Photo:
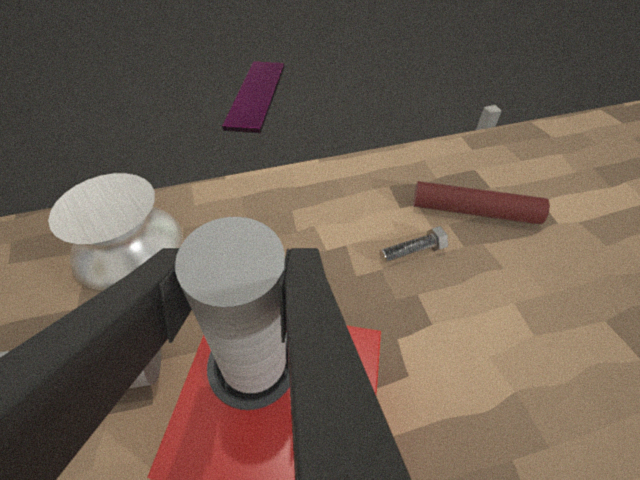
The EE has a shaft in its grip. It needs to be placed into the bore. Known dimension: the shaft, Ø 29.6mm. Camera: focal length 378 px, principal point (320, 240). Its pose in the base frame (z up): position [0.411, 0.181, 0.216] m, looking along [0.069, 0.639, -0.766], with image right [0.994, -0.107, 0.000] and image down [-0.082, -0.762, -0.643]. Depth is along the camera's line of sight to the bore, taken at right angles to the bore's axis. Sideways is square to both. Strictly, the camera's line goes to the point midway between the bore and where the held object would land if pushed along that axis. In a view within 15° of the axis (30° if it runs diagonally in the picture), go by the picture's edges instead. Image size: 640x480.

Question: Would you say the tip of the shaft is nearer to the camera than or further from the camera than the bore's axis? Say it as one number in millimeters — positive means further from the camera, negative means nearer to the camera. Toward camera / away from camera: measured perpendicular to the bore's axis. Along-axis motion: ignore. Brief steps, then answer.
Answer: Lower end at (253, 359), bore at (252, 361)
Gap along the axis ≈ 1.6 mm
Pushed straight in, it lands at (253, 360)
Its miss has a component of 0.0 px further from the camera
Scale that way ≈ 2.03 px/mm
Offset = 0.0 / 2.03 = 0.0 mm
Final answer: 0.0

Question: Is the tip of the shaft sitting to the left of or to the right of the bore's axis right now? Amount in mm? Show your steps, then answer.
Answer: Lower end at (253, 359), bore at (252, 361)
Gap along the axis ≈ 1.6 mm
Pushed straight in, it lands at (253, 360)
Its miss has a component of 1.4 px to the right
Scale that way ≈ 2.25 px/mm
Offset = 1.4 / 2.25 = 0.6 mm
Final answer: 0.6 mm right

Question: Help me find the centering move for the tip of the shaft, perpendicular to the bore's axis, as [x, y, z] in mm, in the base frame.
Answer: [-0.6, -0.2, 0.0]

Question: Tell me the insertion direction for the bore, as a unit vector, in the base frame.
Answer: [0.00, 0.00, -1.00]

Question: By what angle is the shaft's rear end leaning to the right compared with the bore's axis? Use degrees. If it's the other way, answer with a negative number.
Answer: 2

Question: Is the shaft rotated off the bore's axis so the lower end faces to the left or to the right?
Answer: left

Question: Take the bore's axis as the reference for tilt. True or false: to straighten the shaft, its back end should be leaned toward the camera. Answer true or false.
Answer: false

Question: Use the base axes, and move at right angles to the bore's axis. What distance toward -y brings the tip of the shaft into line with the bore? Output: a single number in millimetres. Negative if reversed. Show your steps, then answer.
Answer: Move to the right ≈ -0.6 mm, along [0.95, 0.31, 0.00]
Move further from the camera ≈ 0.0 mm, along [-0.31, 0.95, 0.00]
y: -0.6 × 0.31 + 0.0 × 0.95 = -0.2 mm
Final answer: 0.2

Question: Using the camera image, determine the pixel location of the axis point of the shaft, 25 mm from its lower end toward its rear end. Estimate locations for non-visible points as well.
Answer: (248, 339)

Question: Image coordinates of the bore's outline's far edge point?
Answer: (242, 331)

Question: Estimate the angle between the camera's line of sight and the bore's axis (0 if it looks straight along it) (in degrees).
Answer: 24

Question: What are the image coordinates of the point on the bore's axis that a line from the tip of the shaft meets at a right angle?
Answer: (252, 359)

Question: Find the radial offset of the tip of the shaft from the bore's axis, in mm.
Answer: 0.6
